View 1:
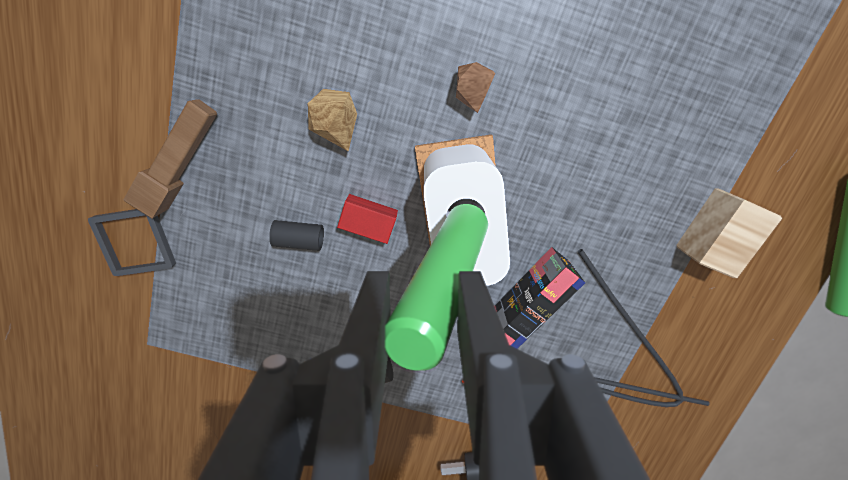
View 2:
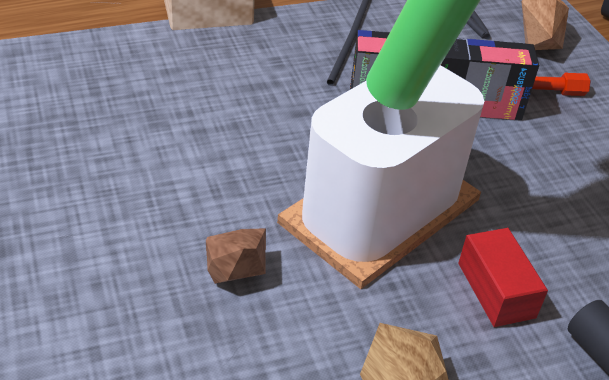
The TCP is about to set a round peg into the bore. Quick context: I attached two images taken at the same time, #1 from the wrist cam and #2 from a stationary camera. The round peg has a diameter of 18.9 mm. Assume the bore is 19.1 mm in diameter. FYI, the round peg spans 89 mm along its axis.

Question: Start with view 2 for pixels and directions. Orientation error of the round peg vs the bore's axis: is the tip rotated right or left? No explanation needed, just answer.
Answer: Left
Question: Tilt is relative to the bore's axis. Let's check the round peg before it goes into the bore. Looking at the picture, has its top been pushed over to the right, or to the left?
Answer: Right
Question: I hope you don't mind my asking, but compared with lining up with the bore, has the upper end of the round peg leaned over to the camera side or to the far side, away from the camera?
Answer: Camera side
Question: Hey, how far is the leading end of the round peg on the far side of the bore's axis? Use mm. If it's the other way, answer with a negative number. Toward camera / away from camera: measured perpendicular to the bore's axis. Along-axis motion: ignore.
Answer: -2
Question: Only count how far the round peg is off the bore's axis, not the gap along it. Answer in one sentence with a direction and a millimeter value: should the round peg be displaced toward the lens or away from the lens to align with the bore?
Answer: It should be displaced 2 mm away from the lens.
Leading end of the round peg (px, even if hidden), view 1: (468, 221)
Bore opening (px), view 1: (465, 217)
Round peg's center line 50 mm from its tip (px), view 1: (442, 278)
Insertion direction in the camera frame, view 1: [0.00, -0.37, 0.93]
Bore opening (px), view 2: (390, 117)
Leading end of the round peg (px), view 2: (390, 91)
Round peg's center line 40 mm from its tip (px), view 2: (440, 4)
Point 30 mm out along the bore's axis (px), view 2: (403, 44)
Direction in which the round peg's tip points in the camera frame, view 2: [-0.30, 0.57, 0.77]
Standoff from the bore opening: 12 mm
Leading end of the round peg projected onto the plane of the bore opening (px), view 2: (385, 119)
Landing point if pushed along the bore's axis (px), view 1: (465, 213)
